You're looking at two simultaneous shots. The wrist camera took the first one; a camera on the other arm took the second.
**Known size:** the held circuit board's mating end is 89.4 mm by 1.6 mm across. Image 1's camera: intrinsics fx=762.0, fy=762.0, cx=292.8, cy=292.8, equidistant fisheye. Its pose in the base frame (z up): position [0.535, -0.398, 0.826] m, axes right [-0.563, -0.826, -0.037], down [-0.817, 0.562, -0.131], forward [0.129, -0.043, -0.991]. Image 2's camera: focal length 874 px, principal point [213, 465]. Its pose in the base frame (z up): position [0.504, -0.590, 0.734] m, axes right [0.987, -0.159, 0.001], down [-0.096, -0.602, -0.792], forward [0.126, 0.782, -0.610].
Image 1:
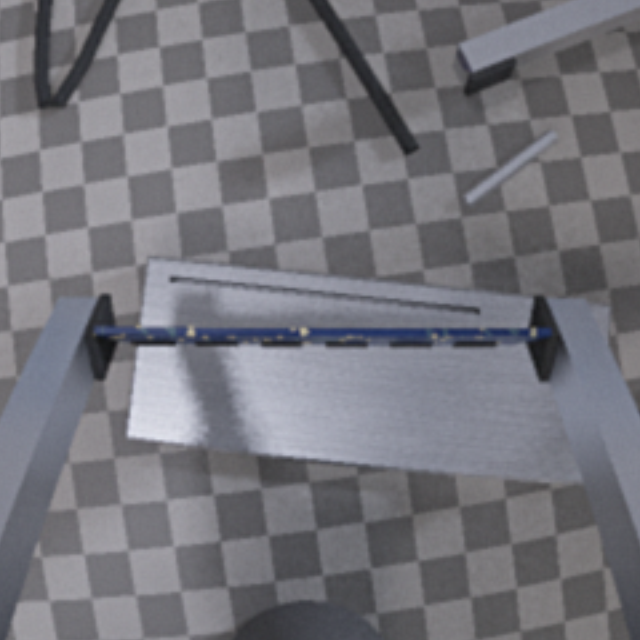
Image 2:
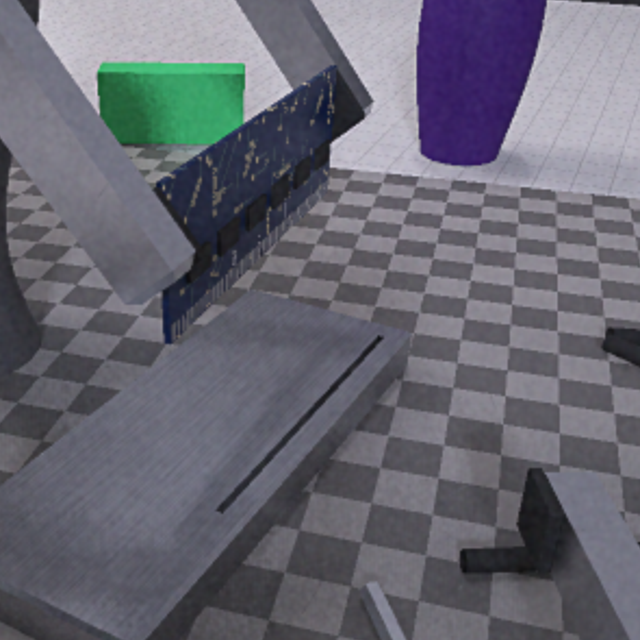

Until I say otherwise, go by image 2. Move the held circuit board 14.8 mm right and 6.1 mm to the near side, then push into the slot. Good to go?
No. Roll the held circuit board 5.8° clockwise, as seen from its top. Then make that move, and push it straight in.
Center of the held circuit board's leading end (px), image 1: [322, 342]
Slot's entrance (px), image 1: [324, 294]
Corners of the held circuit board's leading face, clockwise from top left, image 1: [141, 337], [502, 338], [502, 345], [141, 344]
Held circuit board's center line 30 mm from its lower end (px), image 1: [322, 332]
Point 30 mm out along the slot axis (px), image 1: [324, 279]
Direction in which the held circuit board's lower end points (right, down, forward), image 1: [0.04, 0.13, 0.99]
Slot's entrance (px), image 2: [311, 411]
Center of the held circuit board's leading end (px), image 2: [258, 256]
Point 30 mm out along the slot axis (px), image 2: [320, 303]
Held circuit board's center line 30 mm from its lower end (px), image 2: [262, 122]
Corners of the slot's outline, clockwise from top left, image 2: [375, 338], [382, 340], [227, 508], [219, 505]
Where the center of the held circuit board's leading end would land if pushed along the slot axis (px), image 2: [253, 395]
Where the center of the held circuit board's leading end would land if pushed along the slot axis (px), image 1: [321, 351]
